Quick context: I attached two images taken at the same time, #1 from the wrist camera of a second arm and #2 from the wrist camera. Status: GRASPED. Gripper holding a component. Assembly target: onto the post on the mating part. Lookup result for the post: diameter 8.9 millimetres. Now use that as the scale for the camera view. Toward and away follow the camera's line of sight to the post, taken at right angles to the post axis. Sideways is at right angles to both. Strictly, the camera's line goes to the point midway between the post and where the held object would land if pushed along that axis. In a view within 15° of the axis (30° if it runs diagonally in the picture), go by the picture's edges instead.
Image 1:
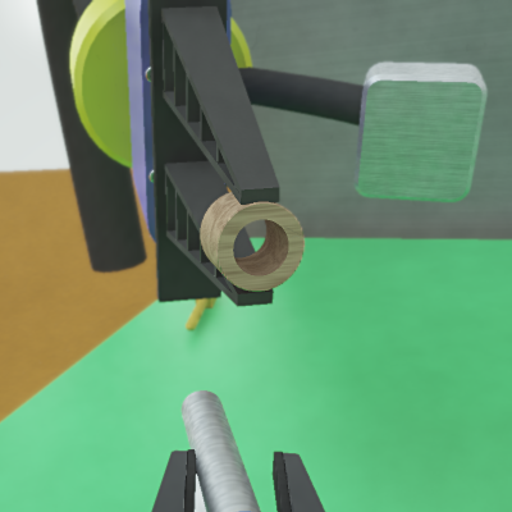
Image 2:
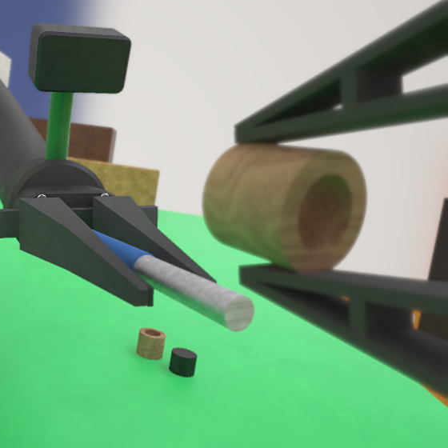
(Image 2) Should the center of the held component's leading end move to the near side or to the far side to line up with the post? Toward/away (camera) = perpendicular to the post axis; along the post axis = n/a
far side

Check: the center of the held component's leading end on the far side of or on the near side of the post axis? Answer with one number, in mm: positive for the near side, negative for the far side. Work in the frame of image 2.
24

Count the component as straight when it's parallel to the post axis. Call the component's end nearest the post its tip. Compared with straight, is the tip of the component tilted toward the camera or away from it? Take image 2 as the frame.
The tip is tilted 5° toward the camera.

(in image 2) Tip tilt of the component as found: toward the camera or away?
As found, the tip is tilted 5° toward the camera.
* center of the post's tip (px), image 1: (201, 408)
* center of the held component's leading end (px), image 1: (261, 248)
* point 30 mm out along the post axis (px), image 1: (184, 350)
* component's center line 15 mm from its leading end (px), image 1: (243, 234)
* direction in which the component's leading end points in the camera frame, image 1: [0.18, 0.33, -0.93]
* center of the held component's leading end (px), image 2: (242, 195)
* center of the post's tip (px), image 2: (239, 313)
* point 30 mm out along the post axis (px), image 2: (360, 371)
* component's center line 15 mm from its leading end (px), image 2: (313, 211)
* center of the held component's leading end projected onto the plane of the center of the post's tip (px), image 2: (192, 187)
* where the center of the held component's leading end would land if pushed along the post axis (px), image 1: (277, 270)

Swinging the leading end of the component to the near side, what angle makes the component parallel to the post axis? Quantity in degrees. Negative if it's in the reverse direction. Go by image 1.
-2

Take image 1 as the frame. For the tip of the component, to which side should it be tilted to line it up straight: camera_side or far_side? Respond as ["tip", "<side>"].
["tip", "far_side"]
